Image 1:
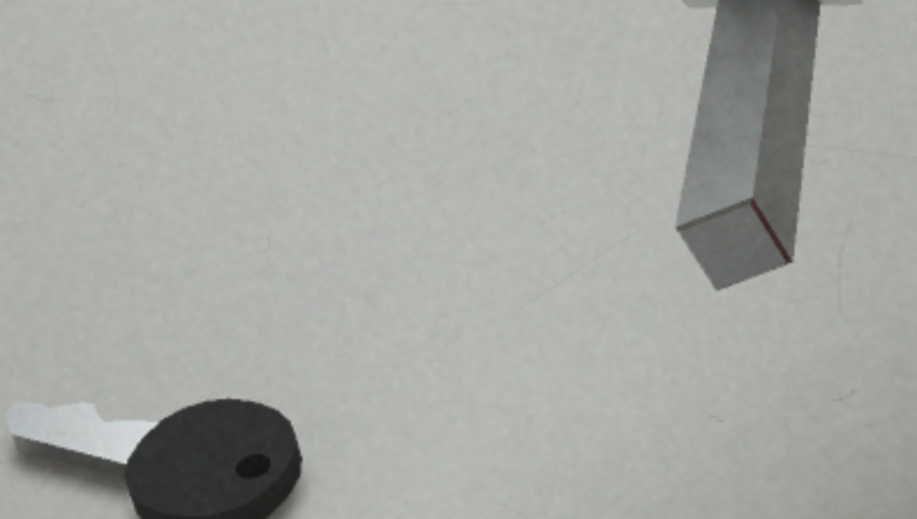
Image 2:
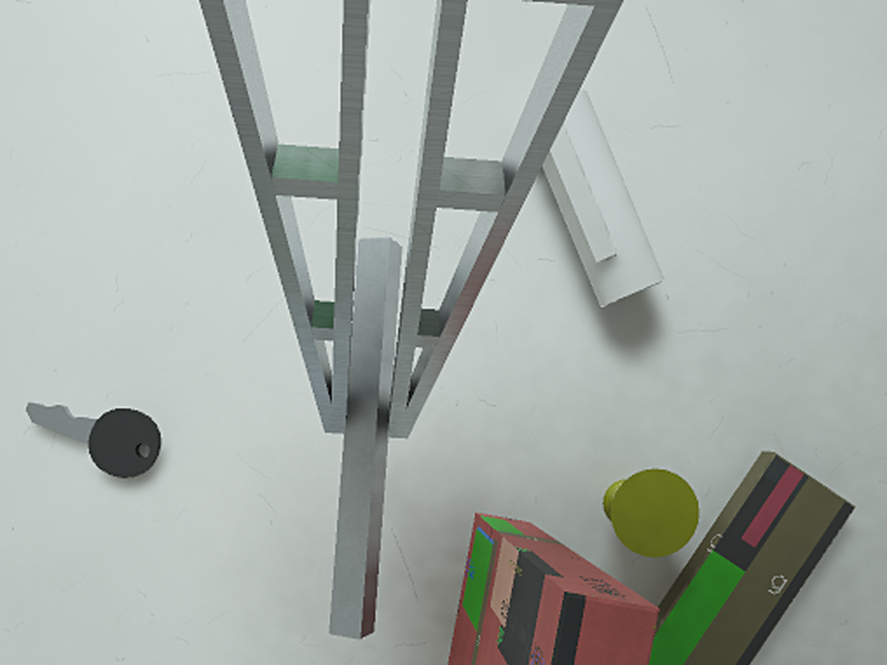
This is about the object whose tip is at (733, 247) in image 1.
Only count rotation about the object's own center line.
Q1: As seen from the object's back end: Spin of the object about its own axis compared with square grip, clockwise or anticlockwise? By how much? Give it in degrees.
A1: clockwise, 24 deg
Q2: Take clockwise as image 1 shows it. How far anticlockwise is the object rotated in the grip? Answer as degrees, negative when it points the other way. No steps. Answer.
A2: 24
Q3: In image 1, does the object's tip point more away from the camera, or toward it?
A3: toward
